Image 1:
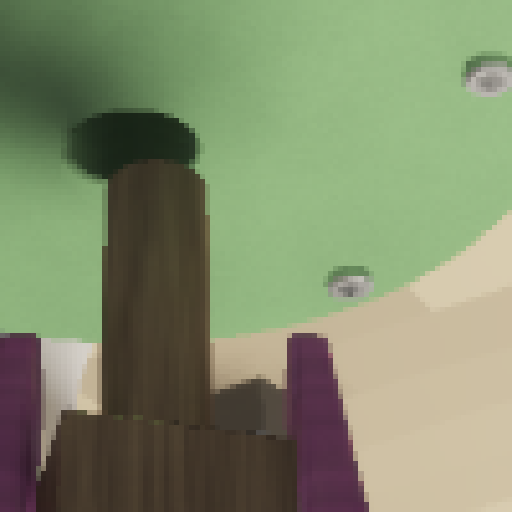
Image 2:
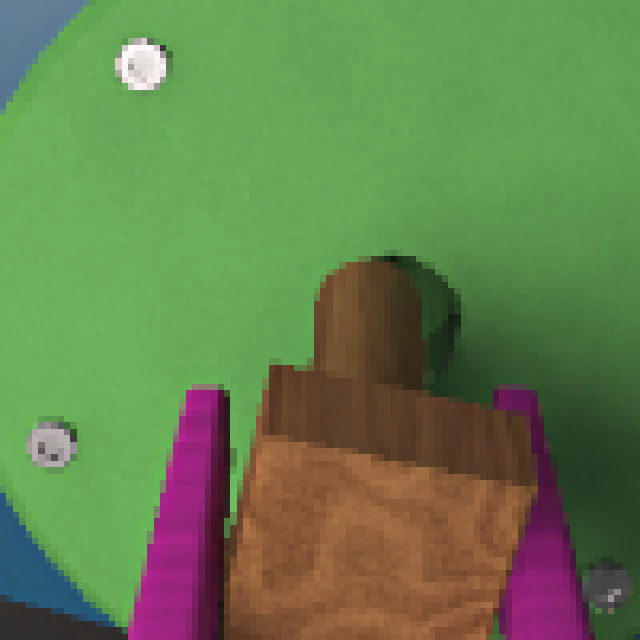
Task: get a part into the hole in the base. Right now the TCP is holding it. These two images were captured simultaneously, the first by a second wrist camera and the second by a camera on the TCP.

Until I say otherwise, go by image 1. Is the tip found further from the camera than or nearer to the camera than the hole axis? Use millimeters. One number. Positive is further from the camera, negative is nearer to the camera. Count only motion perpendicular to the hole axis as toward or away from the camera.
+2.7
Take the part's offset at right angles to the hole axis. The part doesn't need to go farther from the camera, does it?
No, it doesn't.
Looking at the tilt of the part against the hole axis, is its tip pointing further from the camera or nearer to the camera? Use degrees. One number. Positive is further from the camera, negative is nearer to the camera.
+9
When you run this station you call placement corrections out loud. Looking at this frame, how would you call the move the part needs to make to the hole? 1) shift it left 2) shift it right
1
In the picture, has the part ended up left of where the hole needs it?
No
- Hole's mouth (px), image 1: (132, 150)
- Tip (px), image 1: (156, 185)
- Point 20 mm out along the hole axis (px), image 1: (134, 328)
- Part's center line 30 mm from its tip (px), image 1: (155, 435)
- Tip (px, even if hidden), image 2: (368, 302)
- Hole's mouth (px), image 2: (393, 322)
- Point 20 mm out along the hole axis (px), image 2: (392, 390)
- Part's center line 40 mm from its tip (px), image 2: (369, 525)
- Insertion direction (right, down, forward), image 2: [0.02, -0.28, 0.96]
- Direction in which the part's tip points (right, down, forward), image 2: [0.00, -0.43, 0.90]
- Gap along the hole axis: 2.4 mm
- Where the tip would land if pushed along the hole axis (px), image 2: (368, 295)
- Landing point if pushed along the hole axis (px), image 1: (156, 165)
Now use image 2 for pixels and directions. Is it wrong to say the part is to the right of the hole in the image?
Yes
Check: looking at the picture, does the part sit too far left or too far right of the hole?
Too far left
